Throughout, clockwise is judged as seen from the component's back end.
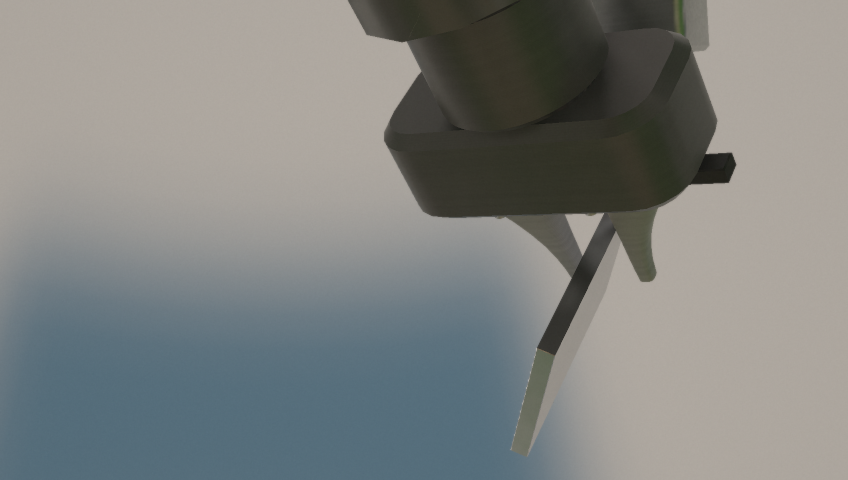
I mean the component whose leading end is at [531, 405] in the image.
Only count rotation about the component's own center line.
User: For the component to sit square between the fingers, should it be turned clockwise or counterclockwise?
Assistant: clockwise
